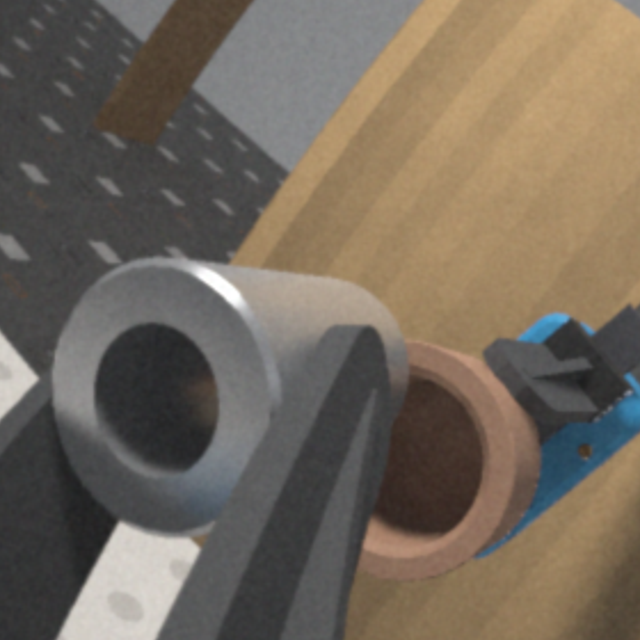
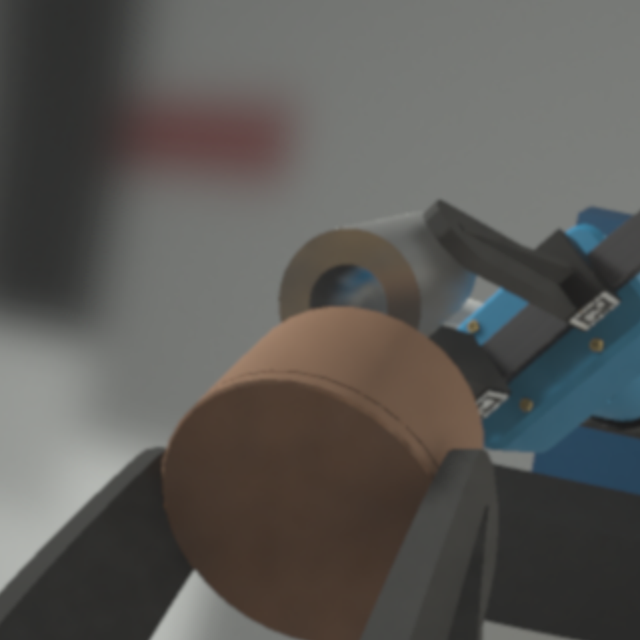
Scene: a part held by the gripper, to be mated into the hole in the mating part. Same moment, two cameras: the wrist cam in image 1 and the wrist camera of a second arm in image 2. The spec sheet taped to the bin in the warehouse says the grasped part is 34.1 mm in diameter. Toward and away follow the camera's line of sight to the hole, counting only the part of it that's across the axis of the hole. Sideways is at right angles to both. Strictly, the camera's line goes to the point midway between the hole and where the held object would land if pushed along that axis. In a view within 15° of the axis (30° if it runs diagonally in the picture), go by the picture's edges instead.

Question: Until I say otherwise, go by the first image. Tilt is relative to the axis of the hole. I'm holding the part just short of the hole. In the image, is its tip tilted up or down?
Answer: Up
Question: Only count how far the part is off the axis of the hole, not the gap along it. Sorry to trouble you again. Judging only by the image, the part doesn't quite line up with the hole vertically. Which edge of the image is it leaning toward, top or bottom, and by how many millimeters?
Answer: Top, 18 mm
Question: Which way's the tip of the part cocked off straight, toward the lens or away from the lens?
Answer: Away
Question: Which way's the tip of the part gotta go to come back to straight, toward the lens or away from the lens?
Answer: Toward
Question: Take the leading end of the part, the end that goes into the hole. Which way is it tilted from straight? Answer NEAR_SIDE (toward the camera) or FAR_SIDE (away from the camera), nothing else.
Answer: FAR_SIDE
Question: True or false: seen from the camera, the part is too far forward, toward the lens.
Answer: False
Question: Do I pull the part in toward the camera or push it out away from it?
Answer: Pull it in toward the camera, 7 mm.
